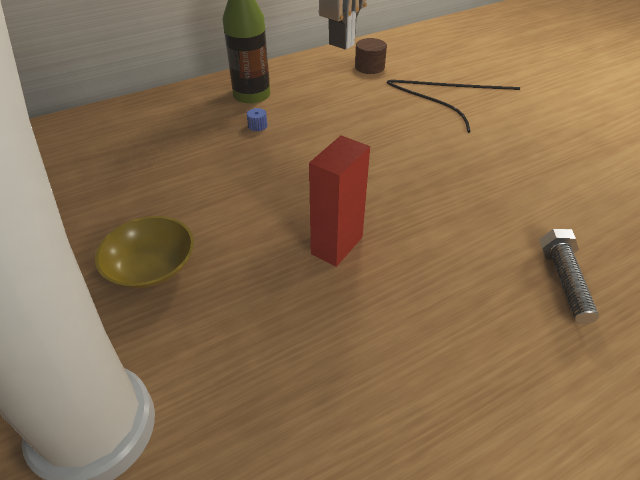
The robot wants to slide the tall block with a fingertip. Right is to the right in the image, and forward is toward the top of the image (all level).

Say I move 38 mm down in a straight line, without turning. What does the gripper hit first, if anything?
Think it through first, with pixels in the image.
Path of the gripper's tip: (341, 44) to (340, 75)
Height above the table: 128 mm to 91 mm
Nothing is in the way.
Answer: Nothing
